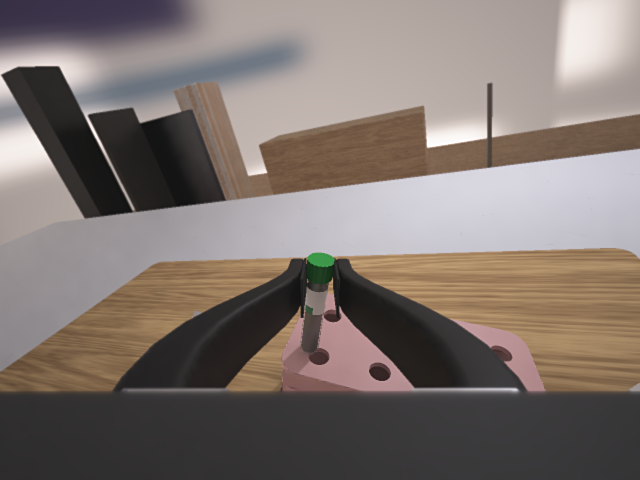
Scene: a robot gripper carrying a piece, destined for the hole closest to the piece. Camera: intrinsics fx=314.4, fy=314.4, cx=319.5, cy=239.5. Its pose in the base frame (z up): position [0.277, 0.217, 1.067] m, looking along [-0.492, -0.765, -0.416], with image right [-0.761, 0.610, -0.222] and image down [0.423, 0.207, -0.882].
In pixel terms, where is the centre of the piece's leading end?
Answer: (309, 348)
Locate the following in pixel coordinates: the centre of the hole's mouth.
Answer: (319, 356)
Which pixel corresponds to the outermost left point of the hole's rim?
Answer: (308, 355)
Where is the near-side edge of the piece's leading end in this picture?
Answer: (308, 354)
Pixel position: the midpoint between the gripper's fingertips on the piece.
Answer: (320, 273)
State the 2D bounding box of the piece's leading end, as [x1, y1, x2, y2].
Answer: [300, 341, 317, 354]
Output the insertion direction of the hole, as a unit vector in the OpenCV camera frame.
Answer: [-0.05, 0.87, 0.49]
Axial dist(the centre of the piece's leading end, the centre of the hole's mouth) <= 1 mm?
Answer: Yes
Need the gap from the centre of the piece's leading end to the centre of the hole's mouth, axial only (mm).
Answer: 0.5 mm
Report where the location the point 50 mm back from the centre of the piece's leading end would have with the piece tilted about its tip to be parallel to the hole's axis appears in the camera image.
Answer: (312, 275)
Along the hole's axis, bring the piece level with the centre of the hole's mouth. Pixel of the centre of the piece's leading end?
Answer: (308, 348)
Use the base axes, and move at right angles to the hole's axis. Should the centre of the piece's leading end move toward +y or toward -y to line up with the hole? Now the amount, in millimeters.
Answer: +y, 7.2 mm
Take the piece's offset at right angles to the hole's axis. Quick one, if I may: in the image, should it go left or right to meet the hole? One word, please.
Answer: right
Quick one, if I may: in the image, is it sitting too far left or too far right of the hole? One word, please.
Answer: left
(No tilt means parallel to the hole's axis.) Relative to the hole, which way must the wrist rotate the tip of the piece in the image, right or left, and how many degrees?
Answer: Right, 4 degrees
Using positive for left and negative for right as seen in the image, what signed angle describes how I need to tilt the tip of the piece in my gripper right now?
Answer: -4°
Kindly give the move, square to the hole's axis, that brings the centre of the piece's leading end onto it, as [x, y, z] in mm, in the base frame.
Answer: [-1.1, 7.2, -1.9]
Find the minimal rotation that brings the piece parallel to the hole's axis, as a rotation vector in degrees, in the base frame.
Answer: [1, 4, -1]
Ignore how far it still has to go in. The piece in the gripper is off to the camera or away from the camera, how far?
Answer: Away from the camera, 4.8 mm.
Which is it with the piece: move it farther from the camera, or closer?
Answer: Move it closer to the camera, 4.8 mm.
